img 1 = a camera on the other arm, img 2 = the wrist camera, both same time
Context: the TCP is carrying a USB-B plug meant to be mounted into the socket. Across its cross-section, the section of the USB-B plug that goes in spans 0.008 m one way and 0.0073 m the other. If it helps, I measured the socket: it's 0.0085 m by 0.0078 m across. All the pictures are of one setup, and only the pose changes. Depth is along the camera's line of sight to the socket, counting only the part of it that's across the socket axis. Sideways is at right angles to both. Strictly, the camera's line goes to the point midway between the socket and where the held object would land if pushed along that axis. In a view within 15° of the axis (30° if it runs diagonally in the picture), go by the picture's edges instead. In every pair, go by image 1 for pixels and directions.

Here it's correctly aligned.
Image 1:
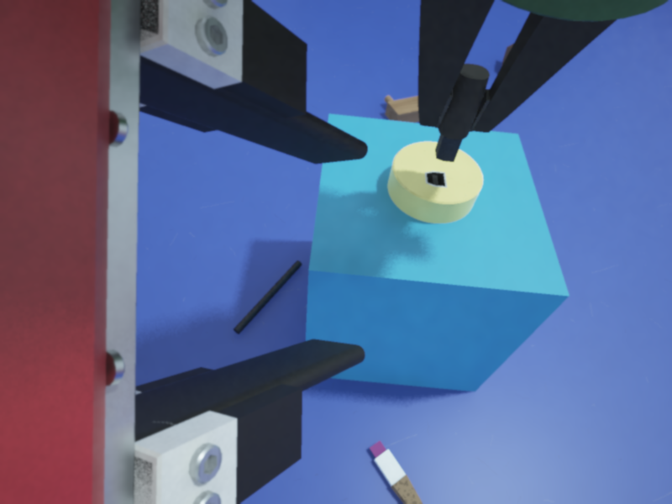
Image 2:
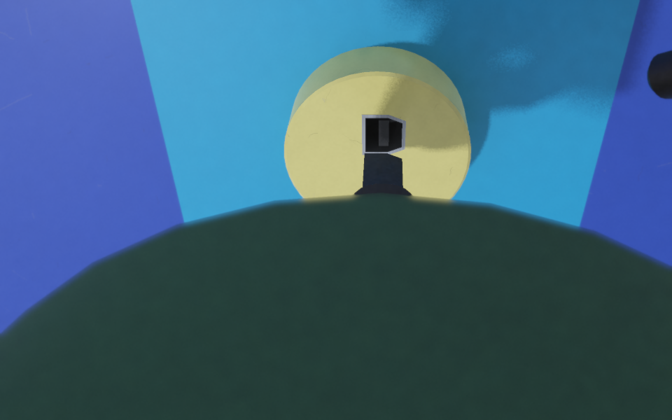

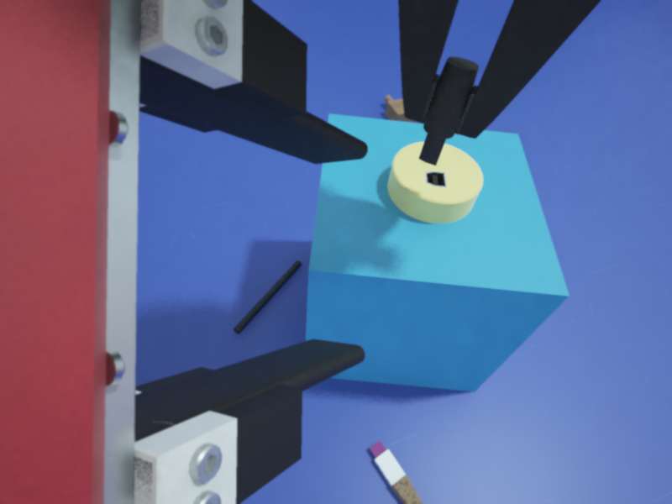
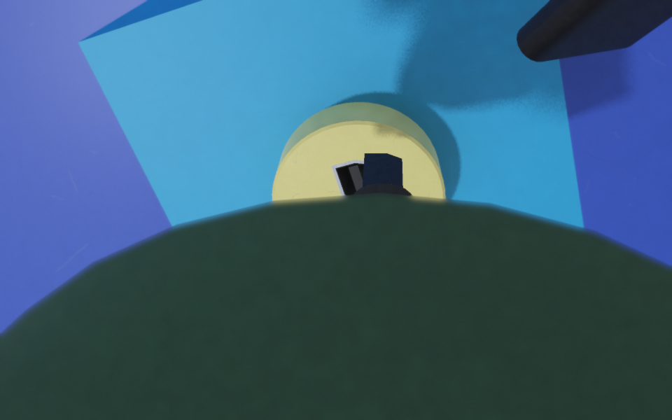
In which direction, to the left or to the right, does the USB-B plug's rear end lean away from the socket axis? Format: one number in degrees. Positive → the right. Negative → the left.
+2
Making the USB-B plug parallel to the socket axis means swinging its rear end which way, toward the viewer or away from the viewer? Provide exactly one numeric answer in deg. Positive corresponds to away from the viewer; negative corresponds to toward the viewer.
-9
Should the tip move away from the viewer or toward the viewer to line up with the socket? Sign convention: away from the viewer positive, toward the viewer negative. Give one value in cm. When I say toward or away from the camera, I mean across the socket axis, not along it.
+1.1
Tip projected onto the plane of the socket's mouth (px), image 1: (418, 191)
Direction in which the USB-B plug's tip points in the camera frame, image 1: [-0.16, 0.70, 0.70]

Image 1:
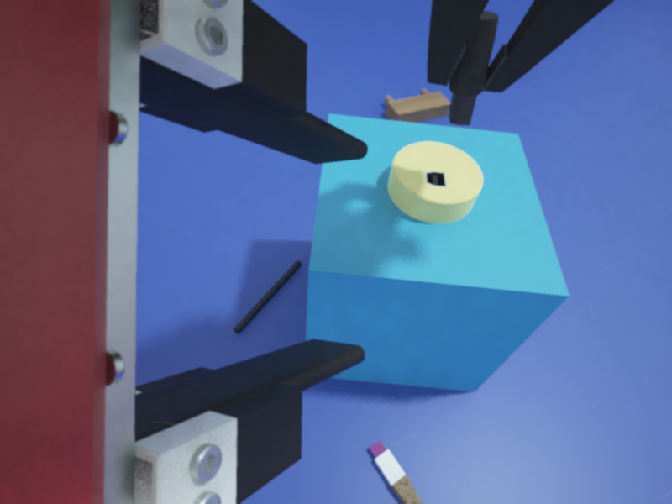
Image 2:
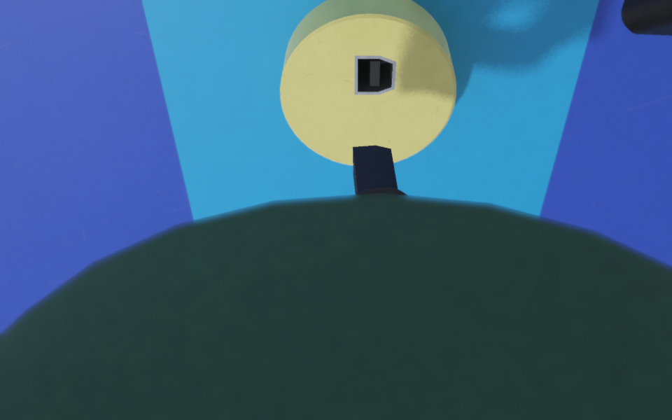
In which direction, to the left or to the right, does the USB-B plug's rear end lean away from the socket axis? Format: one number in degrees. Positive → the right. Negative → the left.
-7
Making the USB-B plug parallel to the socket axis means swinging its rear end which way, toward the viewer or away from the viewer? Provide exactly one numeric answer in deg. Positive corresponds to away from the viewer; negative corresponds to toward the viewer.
-6
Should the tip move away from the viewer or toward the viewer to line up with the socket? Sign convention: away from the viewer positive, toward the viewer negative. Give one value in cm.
-0.2
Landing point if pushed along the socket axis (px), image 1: (438, 176)
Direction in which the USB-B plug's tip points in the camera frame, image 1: [0.00, 0.72, 0.70]

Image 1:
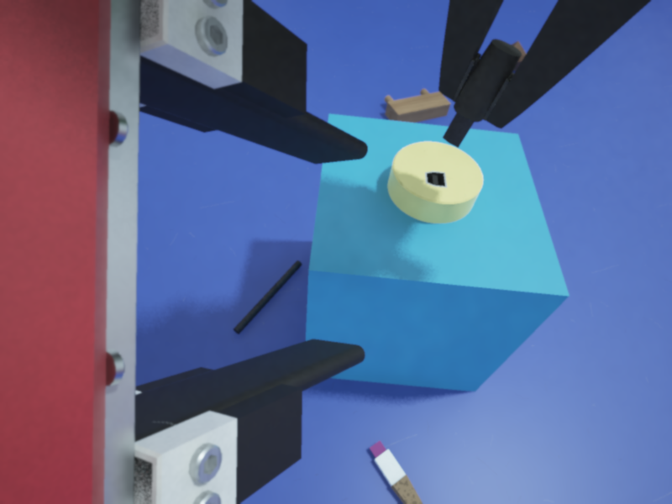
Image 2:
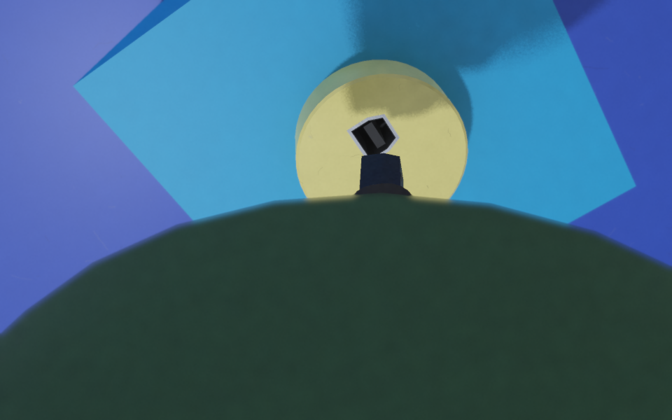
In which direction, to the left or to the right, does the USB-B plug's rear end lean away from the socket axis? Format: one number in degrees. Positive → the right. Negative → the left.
+10
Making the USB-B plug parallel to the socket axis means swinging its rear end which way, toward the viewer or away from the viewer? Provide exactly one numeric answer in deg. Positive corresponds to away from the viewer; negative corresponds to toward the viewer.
-8
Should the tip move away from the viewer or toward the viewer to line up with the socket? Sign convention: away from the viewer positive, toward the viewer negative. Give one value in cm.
+0.2
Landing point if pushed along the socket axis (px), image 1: (436, 182)
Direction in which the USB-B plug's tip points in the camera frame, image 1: [-0.29, 0.63, 0.73]

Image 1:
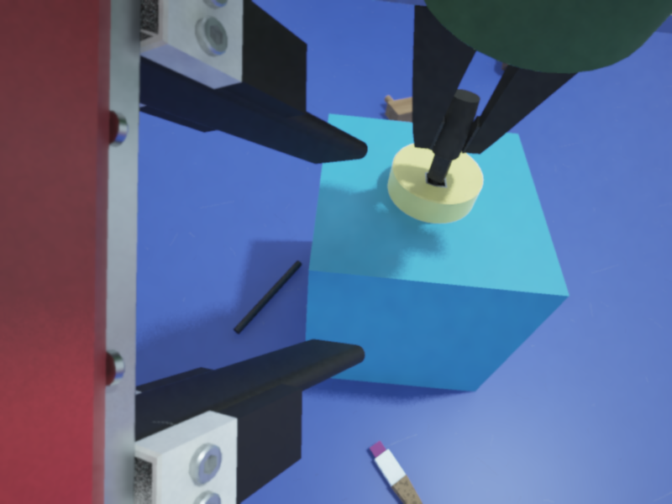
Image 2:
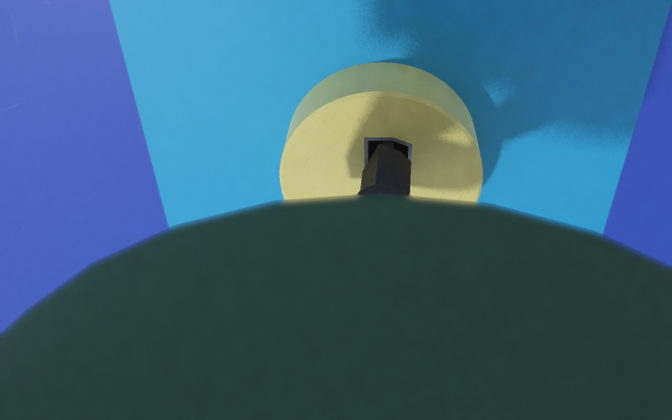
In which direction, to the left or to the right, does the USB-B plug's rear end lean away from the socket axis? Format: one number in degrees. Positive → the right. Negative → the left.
0
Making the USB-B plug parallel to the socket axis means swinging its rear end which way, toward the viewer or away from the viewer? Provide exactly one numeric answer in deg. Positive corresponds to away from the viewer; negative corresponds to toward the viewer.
-8
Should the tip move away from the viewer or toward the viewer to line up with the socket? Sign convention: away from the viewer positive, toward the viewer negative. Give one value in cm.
0.0
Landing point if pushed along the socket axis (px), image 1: (435, 178)
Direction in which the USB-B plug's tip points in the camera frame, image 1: [-0.13, 0.69, 0.71]
